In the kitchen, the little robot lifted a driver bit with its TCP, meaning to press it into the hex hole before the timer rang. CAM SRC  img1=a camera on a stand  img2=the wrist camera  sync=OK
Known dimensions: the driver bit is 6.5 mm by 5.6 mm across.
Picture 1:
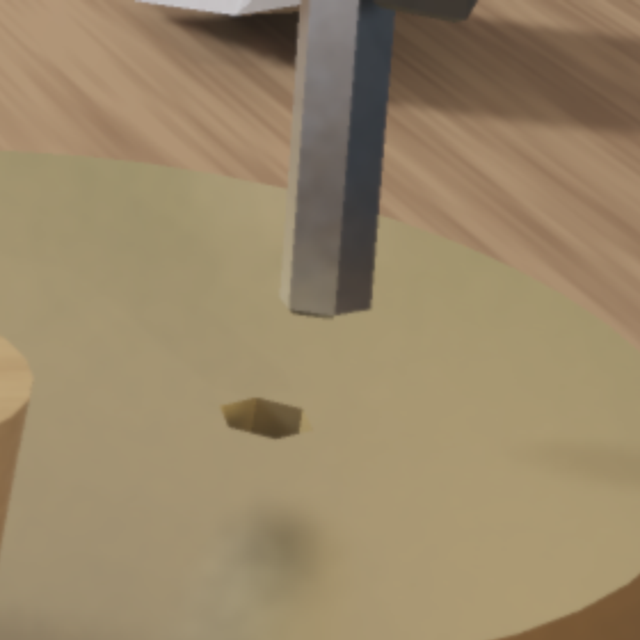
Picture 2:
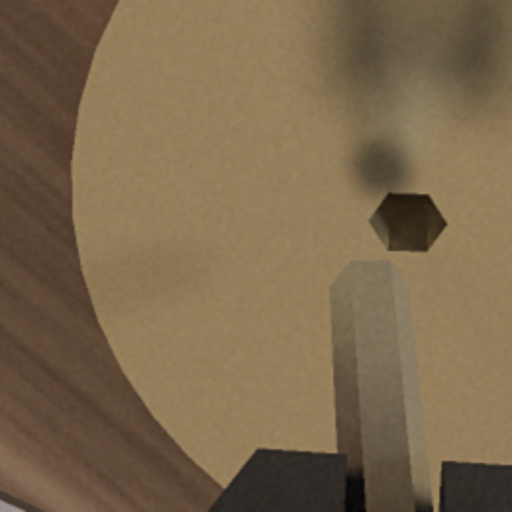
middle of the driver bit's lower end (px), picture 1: (324, 308)
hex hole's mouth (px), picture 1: (266, 418)
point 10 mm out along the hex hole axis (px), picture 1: (286, 284)
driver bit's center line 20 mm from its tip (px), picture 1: (347, 11)
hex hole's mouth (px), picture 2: (407, 222)
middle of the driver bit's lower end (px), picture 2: (368, 283)
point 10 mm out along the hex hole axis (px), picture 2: (403, 291)
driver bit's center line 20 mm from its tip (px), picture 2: (383, 473)
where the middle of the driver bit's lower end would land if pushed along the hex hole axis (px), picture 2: (375, 223)
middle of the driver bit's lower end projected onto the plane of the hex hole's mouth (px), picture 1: (305, 426)

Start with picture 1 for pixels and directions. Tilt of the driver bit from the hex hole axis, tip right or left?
right

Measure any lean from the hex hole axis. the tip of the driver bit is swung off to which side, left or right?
right

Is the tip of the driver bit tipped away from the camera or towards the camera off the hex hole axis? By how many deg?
towards, 7 deg

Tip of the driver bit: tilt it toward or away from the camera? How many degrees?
Away, 7°

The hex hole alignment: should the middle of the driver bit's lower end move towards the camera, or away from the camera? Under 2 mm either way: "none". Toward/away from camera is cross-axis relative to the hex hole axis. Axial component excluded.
none

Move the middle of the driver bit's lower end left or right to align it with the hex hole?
left

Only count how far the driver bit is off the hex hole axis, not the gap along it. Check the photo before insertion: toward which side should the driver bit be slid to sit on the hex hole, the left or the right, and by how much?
The left, 2.8 mm
